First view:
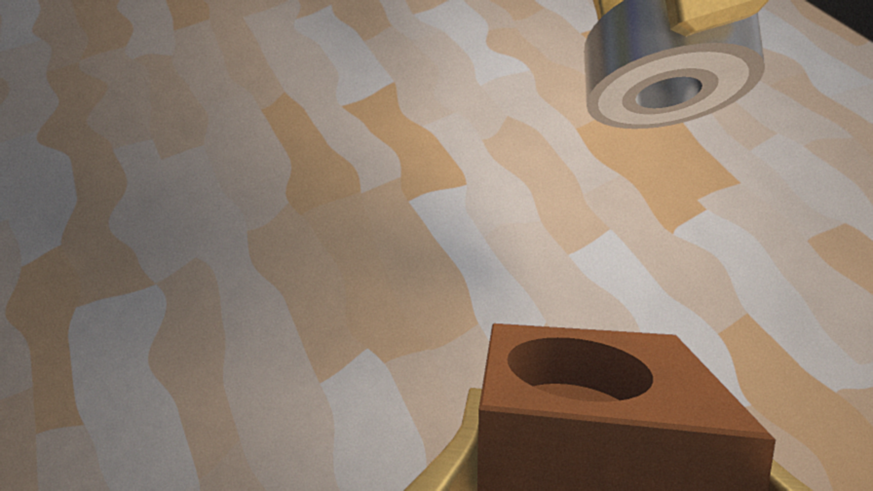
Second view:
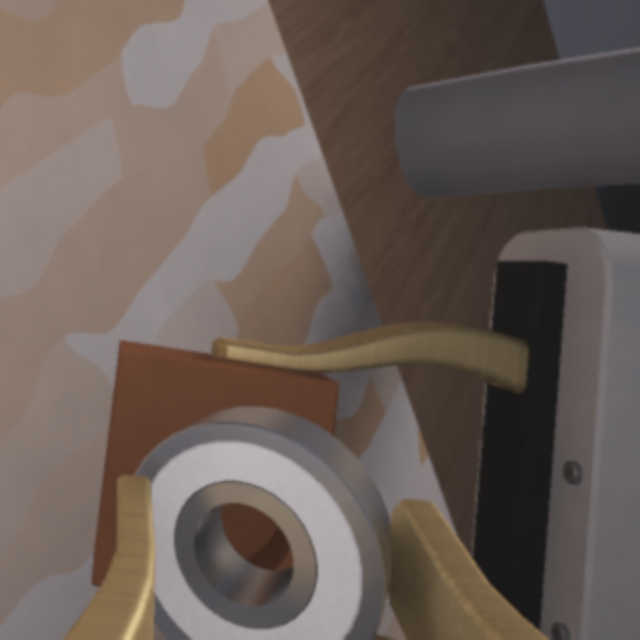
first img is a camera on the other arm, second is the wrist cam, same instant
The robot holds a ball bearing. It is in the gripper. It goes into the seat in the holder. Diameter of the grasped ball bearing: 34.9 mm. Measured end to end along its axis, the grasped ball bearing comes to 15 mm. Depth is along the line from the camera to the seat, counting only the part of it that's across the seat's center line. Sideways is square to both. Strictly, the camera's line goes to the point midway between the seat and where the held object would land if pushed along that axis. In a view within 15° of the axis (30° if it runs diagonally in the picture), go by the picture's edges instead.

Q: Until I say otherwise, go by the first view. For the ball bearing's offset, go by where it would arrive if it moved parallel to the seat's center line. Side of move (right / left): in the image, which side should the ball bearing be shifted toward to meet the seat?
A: Left

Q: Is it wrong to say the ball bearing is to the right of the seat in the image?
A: No

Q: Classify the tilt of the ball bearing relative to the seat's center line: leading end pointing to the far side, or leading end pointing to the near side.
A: near side

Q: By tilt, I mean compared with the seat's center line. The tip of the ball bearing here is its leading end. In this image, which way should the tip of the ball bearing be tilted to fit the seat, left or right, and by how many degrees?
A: Left, 7 degrees
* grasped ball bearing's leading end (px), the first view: (668, 93)
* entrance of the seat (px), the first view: (576, 364)
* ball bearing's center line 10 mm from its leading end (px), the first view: (664, 54)
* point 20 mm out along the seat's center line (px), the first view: (581, 289)
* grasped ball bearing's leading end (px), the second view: (265, 524)
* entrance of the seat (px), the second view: (217, 508)
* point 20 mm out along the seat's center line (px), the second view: (229, 537)
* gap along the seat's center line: 0.0661 m
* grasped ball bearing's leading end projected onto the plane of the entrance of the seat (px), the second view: (213, 433)
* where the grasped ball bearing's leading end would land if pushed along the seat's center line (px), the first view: (643, 364)
